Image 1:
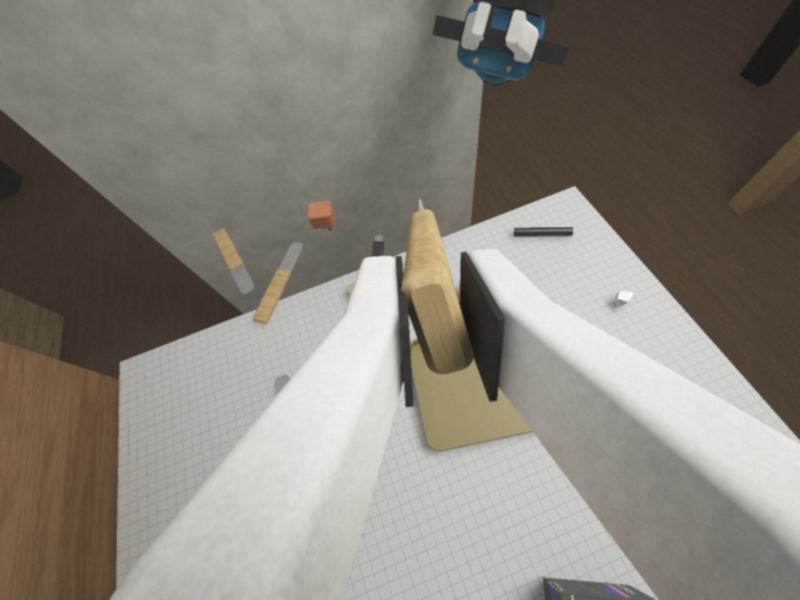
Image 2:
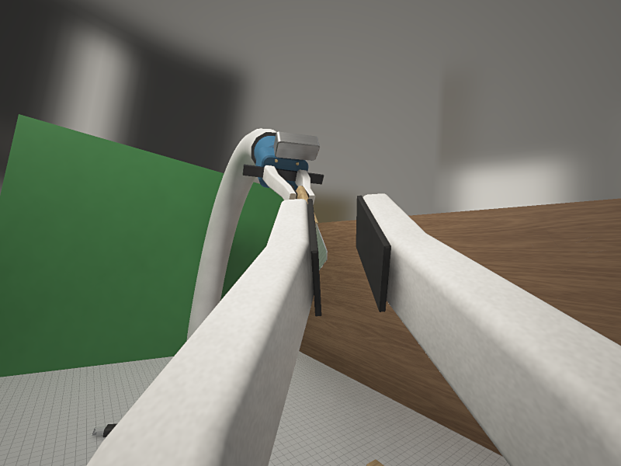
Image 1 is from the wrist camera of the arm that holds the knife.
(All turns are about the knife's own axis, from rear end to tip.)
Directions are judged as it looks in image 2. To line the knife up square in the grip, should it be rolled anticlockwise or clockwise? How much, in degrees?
Anticlockwise, 15°
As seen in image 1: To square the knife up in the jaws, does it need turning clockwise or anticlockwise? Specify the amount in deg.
Clockwise, 15°
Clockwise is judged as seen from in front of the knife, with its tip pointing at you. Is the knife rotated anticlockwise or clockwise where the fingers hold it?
Clockwise
